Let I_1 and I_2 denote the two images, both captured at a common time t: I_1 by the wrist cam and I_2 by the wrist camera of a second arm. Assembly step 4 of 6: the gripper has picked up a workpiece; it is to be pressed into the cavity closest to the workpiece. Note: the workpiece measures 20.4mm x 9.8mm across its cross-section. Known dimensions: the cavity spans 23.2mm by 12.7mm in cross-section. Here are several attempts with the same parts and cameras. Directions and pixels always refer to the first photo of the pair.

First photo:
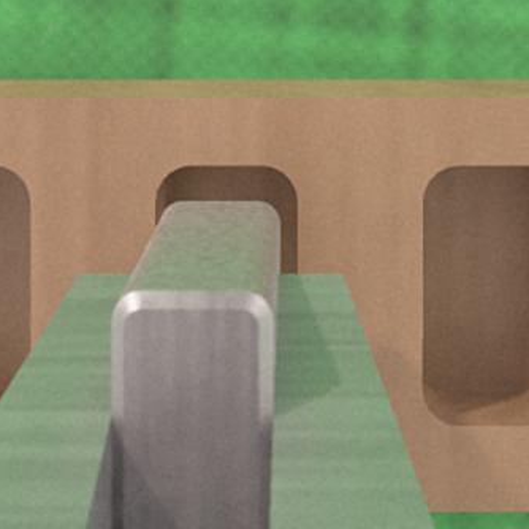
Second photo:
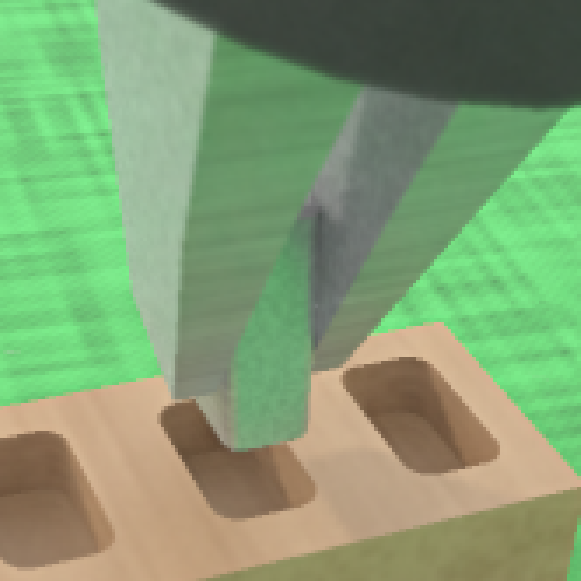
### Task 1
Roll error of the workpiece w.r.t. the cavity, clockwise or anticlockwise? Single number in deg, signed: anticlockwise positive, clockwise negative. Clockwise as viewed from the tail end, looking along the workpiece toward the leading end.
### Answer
0
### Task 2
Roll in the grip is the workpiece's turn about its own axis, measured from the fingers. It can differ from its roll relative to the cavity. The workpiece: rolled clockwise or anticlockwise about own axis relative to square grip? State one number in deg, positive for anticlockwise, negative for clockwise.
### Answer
0
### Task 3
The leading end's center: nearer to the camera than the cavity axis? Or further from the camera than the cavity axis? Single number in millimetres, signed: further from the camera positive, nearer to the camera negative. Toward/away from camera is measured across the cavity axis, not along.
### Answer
0.0
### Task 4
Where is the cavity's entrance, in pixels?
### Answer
(226, 296)
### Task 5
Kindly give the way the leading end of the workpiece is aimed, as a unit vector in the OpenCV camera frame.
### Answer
[0.00, -0.01, 1.00]

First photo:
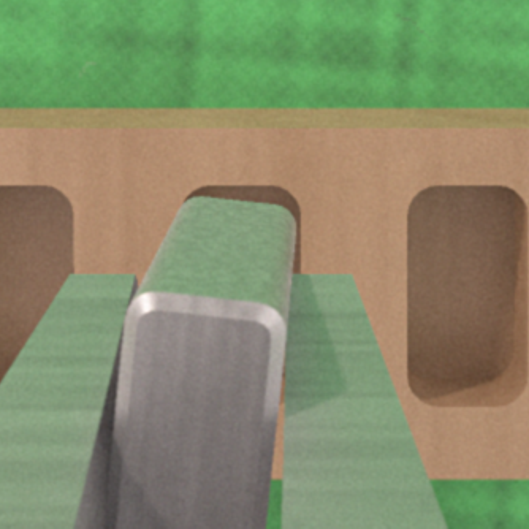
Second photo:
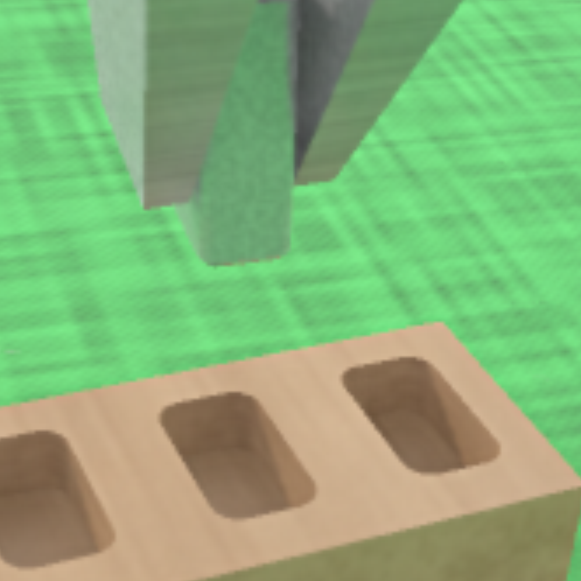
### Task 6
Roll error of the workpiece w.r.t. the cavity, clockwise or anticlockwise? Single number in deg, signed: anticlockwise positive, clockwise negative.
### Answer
-6
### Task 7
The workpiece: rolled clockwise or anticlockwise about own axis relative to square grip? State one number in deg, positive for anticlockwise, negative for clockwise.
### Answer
-6
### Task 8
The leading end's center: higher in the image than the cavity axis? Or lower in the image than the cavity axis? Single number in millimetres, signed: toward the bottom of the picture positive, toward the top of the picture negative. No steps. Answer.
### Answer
-5.6
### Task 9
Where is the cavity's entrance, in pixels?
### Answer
(240, 296)
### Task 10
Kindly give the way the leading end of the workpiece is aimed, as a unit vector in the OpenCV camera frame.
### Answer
[0.02, -0.03, 1.00]

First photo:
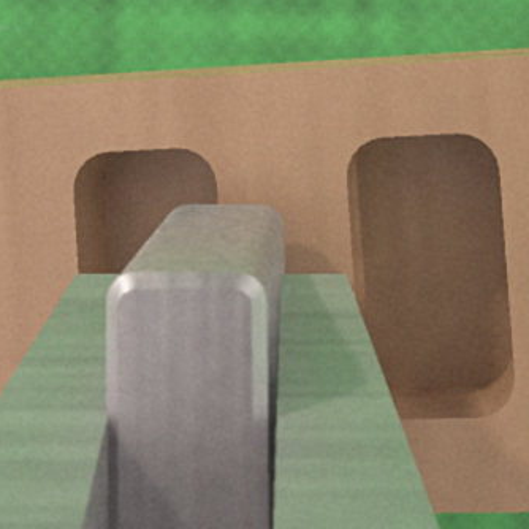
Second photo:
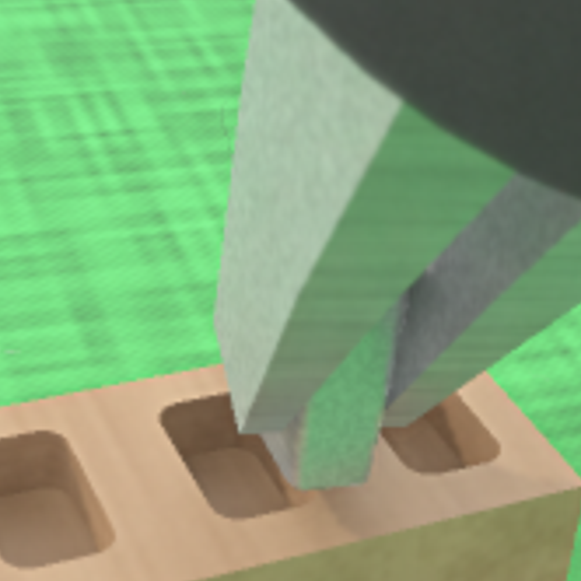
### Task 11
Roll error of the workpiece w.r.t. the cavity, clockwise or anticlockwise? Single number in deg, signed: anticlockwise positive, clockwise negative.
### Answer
-3
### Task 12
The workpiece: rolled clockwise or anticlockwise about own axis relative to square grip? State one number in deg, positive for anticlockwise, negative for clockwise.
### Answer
0
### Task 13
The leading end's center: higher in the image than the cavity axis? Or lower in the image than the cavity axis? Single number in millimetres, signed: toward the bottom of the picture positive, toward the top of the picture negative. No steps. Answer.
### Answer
+2.6
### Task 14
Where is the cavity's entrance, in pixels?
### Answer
(150, 286)
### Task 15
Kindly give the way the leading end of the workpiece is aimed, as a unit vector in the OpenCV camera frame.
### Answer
[0.03, 0.04, 1.00]

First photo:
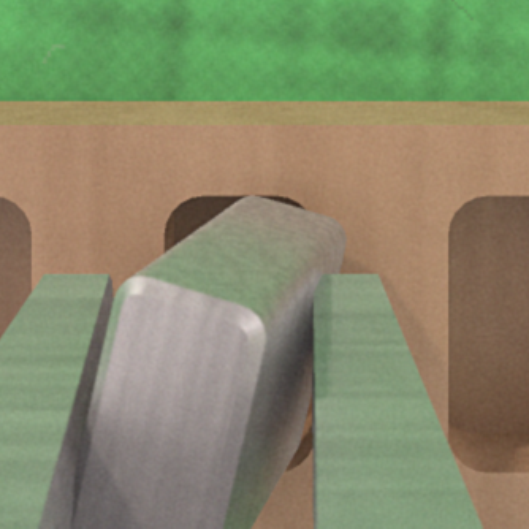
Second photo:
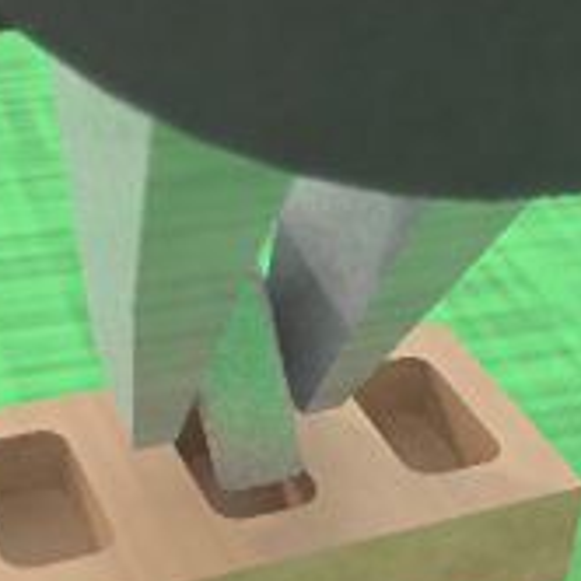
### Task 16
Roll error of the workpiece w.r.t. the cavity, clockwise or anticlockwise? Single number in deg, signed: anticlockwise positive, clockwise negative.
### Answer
-13
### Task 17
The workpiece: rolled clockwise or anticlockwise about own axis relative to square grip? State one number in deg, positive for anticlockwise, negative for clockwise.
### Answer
-13
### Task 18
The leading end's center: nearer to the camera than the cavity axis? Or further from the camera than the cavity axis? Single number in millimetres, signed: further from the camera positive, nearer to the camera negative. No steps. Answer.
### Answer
-1.6
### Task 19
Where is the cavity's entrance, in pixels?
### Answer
(240, 334)
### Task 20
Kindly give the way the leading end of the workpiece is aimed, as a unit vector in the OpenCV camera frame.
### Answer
[0.22, 0.00, 0.98]

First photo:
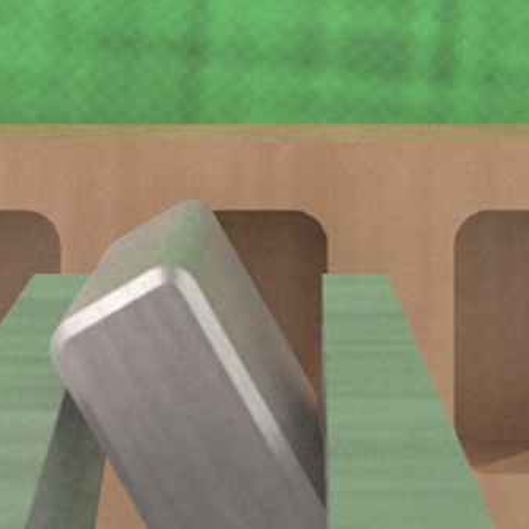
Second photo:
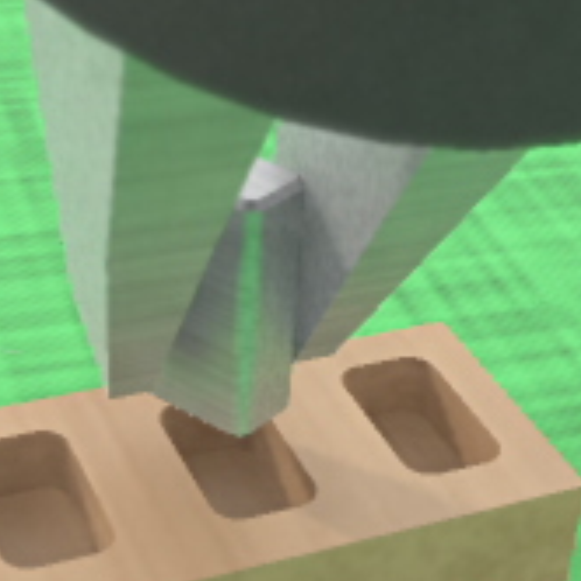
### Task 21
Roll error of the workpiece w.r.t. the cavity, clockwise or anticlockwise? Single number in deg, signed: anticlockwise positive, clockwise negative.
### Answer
+30
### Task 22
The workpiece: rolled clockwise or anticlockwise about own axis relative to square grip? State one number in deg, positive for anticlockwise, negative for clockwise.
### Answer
+30
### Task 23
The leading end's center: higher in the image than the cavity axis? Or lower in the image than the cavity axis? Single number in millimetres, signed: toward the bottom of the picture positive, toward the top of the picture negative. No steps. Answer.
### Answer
-3.2
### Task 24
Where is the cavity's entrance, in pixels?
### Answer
(257, 341)
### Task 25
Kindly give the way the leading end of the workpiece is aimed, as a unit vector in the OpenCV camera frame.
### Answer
[-0.03, 0.04, 1.00]
